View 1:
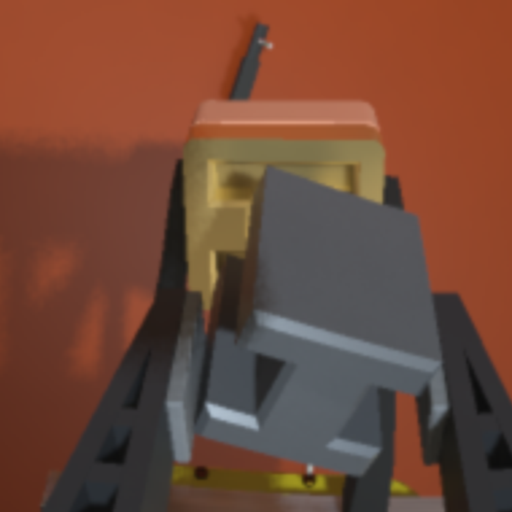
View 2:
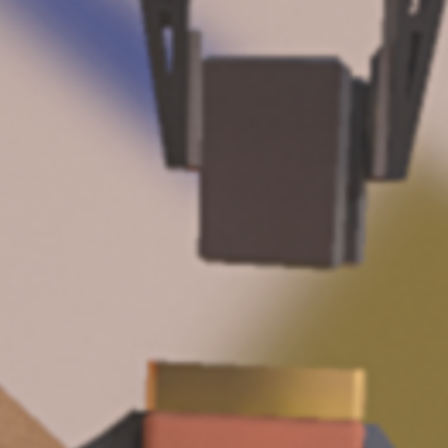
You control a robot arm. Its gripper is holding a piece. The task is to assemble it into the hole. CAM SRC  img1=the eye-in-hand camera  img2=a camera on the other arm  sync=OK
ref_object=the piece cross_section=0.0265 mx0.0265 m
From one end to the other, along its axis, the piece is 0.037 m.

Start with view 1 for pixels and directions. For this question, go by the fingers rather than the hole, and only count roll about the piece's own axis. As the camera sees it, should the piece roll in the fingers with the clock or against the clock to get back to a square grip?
against the clock
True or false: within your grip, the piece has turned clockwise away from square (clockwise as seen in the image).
True
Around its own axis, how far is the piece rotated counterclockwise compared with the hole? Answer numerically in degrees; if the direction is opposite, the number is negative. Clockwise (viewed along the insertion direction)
-21.1
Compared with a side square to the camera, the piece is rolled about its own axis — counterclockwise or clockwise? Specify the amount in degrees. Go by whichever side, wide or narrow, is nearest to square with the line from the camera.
Clockwise, 21.5°
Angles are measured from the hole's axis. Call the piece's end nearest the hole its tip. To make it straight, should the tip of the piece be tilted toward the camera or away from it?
The tip should be tilted 8.8° away from the camera.
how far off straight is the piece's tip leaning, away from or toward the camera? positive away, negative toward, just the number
-8.8°
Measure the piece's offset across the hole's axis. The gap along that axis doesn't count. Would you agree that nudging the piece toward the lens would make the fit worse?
Yes
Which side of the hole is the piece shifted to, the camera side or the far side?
The camera side, 7 mm.
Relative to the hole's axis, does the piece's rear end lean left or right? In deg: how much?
Left, 1.4°
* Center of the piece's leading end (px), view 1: (313, 247)
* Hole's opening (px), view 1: (283, 230)
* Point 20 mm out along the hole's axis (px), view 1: (282, 281)
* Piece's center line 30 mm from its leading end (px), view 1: (312, 371)
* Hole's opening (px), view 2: (255, 366)
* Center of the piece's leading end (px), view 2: (285, 265)
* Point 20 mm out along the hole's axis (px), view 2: (259, 260)
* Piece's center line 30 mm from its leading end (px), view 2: (290, 107)
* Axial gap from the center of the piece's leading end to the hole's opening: 20 mm
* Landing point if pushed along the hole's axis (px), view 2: (280, 367)
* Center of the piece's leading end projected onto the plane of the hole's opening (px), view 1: (311, 197)
